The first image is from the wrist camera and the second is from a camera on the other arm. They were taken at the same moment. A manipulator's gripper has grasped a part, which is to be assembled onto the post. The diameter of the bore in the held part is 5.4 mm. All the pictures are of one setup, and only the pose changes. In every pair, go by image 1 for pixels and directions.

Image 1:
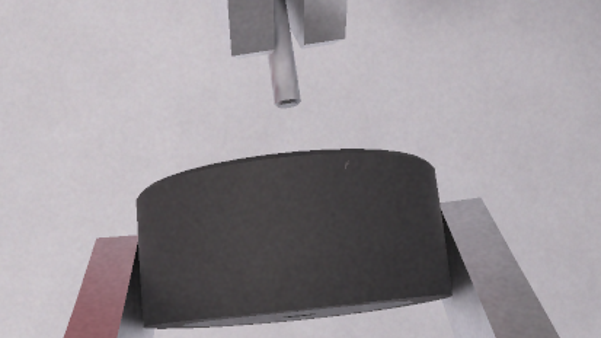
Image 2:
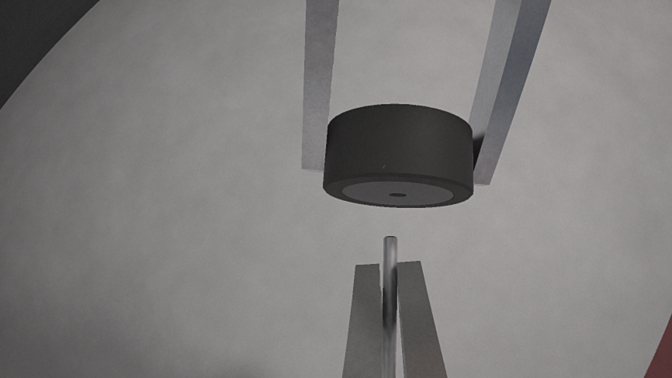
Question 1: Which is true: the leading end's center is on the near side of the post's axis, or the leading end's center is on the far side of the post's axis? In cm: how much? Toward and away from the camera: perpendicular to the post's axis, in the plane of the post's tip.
0.05 cm to the near side

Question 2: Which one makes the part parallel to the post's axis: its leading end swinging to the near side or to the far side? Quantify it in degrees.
5° to the near side

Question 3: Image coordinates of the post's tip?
(288,105)

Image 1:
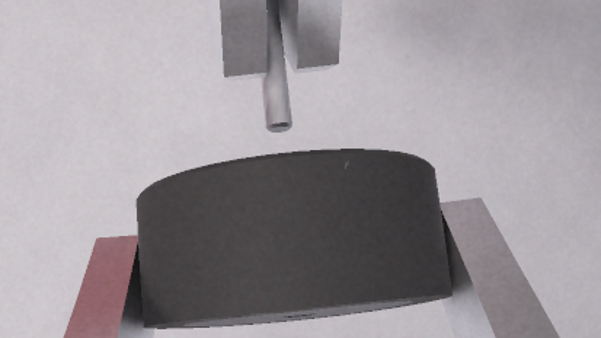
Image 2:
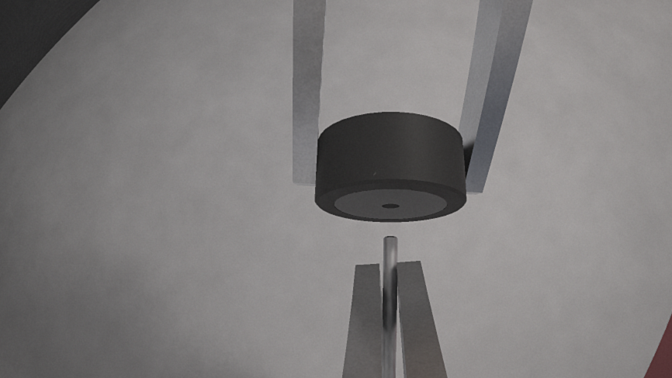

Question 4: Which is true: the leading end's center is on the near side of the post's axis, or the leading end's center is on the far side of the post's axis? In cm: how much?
0.00 cm

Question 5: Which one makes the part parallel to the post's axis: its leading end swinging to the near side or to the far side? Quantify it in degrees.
0°

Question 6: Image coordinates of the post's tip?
(279,129)

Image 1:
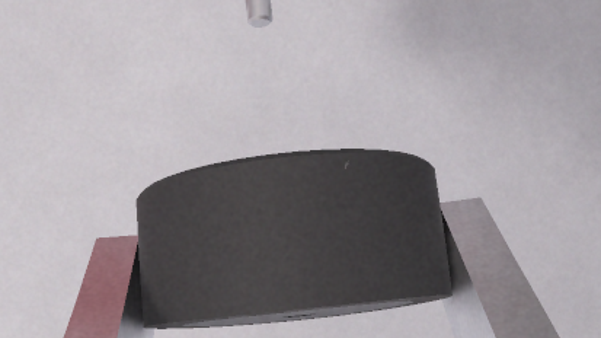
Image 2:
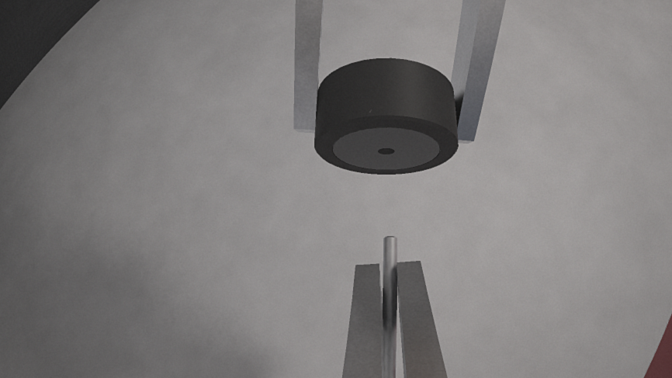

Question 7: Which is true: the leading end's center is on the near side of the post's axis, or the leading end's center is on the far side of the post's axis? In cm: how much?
0.08 cm to the far side

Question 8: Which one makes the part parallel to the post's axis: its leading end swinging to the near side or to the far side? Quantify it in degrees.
0°

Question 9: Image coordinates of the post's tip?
(260,23)
